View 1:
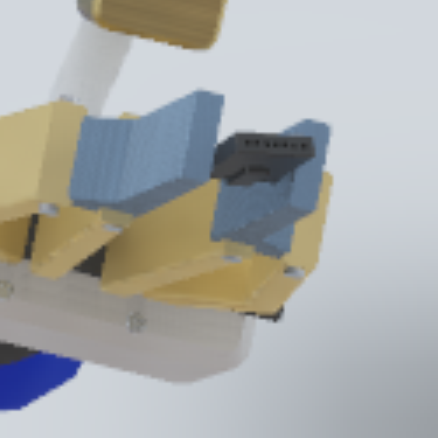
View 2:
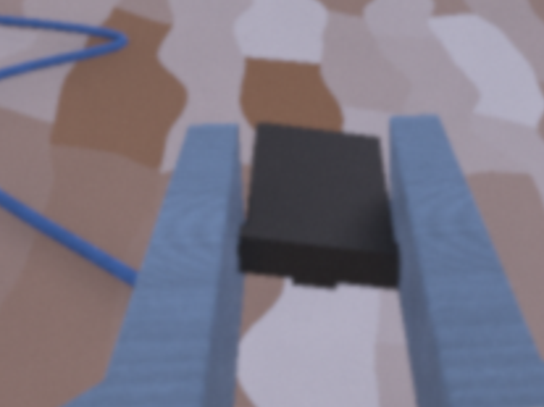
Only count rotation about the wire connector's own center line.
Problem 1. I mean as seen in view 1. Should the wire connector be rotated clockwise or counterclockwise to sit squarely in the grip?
clockwise

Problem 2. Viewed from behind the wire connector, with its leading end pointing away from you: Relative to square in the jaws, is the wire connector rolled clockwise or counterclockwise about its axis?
clockwise
